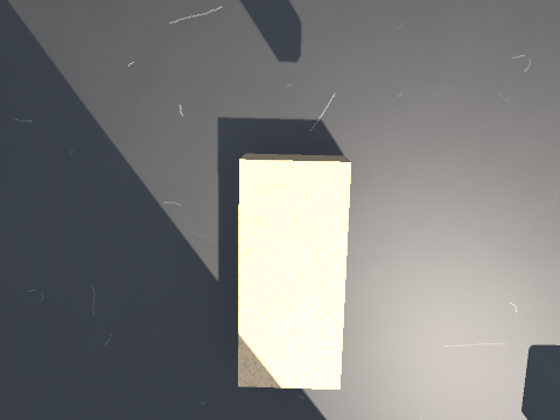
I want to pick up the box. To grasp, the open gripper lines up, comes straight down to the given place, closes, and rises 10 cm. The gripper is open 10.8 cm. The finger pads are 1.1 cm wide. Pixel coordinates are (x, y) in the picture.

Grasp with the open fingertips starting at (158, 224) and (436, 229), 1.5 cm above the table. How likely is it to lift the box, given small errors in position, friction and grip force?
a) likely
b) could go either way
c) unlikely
a
